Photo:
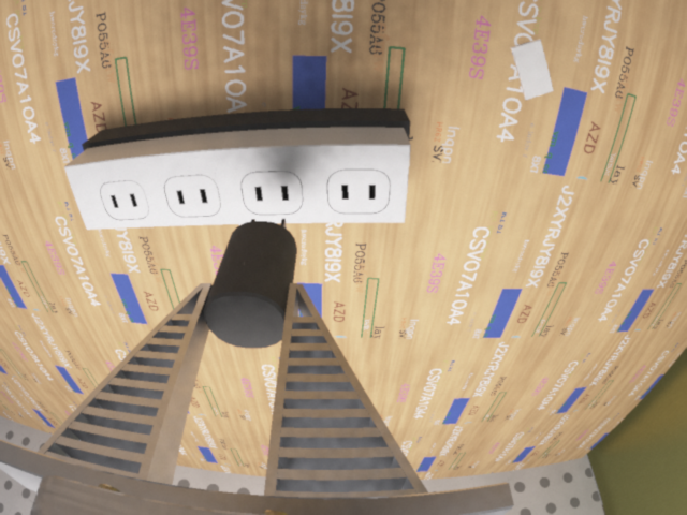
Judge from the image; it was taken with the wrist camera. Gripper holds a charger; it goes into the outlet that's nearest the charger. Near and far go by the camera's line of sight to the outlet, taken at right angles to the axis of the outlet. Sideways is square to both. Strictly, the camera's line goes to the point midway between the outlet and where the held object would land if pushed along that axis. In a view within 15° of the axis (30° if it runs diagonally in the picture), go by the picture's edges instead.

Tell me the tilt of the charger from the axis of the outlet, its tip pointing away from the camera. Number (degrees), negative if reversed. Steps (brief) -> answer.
Tip at (269,224)
50 mm back along its center line: (248,309)
If it were straight, that would be at (245,309)
The difference has a component of 1.0 px nearer to the camera
At about 2.14 px/mm, that's 1.0 / 2.14 = 0.5 mm
Its rear end leans asin(0.5 / 50) = 1° that way, so its tip points further from the camera
Answer: +1

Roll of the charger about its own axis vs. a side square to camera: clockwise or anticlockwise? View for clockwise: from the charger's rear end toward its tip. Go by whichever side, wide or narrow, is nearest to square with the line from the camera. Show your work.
Across its tip, its midline runs from (252,224) to (286,224)
Square to the camera, that would run from (253,220) to (285,228)
So it's rolled about 18° anticlockwise
Answer: anticlockwise

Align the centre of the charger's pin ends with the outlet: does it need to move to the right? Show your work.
Tip at (269,224), outlet at (271,193)
Gap along the axis ≈ 27.2 mm
Pushed straight in, it lands at (278,193)
Its miss has a component of 6.7 px to the right
Scale that way ≈ 2.09 px/mm
Offset = 6.7 / 2.09 = 3.2 mm
Answer: no

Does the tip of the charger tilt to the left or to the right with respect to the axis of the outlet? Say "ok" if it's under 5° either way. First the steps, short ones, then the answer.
Tip at (269,224)
50 mm back along its center line: (248,309)
If it were straight, that would be at (245,309)
The difference has a component of 2.9 px to the right
At about 3.15 px/mm, that's 2.9 / 3.15 = 0.9 mm
Its rear end leans asin(0.9 / 50) = 1° that way, so its tip points to the left
Answer: ok
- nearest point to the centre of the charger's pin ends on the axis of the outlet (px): (261,224)
